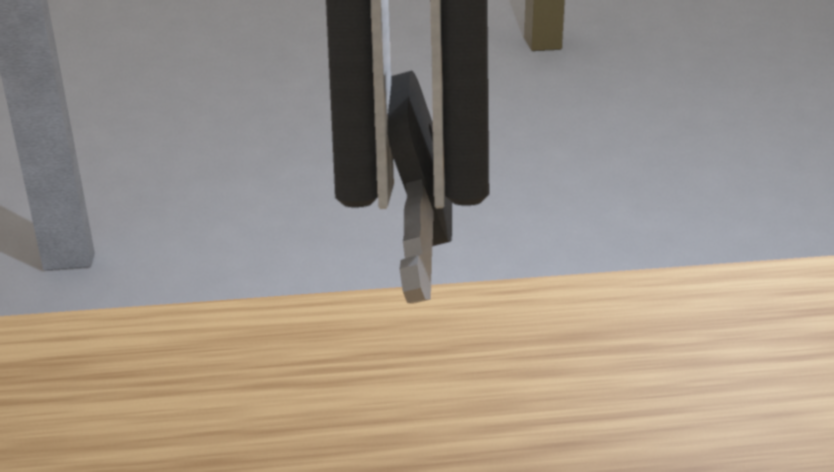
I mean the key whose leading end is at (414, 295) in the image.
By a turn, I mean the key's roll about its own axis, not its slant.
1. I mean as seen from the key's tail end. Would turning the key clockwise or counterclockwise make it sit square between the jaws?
counterclockwise
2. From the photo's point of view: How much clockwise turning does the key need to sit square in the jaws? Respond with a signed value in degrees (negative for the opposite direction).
15.3
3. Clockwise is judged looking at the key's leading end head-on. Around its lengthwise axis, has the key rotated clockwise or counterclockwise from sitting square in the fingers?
counterclockwise
